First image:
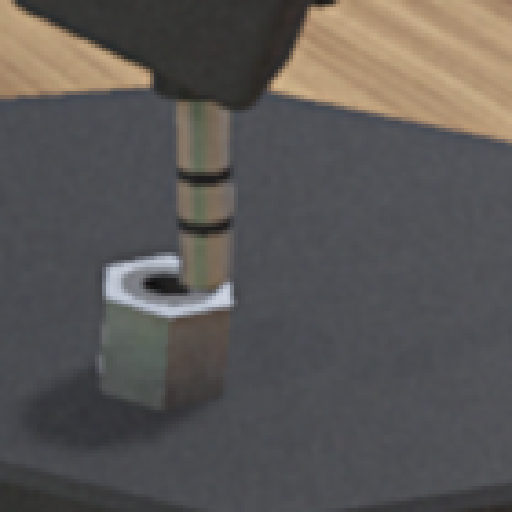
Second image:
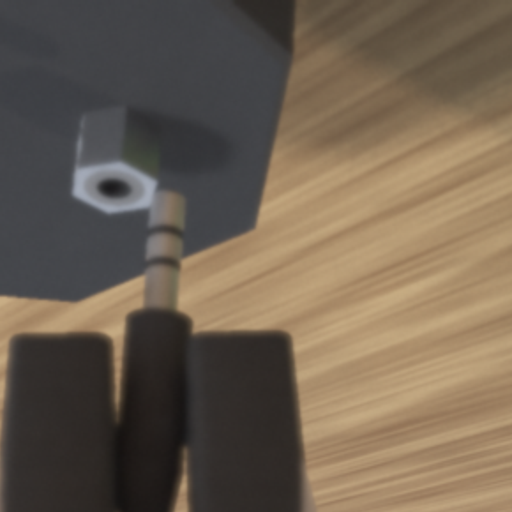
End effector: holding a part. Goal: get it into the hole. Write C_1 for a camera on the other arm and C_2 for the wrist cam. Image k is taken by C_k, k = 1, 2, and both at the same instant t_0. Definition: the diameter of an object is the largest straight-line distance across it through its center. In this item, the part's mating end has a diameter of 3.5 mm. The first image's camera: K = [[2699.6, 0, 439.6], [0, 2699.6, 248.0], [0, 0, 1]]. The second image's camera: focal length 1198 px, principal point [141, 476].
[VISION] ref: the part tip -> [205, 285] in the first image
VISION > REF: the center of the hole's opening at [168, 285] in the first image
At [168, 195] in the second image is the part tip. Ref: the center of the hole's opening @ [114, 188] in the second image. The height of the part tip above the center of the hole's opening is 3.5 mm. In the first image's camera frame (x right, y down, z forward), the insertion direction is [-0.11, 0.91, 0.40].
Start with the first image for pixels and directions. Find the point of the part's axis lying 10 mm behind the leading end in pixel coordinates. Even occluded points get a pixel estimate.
[203, 143]

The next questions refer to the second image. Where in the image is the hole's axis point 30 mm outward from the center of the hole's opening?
[88, 444]

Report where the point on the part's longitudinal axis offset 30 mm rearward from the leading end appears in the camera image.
[147, 474]

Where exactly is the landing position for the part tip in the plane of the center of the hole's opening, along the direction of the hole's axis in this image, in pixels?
[170, 167]

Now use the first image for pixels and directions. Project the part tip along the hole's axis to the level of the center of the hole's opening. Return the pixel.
[201, 332]

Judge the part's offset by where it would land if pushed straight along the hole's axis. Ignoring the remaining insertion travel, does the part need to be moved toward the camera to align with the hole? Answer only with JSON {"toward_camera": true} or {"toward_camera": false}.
{"toward_camera": false}

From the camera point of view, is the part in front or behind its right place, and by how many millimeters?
In front, 7 mm

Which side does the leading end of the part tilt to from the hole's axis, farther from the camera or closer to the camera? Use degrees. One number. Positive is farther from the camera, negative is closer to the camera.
-1

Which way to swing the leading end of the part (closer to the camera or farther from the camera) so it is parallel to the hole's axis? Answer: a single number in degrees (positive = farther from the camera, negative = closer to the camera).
1

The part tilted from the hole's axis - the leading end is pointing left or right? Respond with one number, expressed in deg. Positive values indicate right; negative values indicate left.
5

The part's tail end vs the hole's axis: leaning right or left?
left

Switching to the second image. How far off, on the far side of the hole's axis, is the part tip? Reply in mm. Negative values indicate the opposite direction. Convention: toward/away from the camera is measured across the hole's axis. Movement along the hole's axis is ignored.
-5

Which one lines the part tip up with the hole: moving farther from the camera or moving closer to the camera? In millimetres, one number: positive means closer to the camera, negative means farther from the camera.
-5
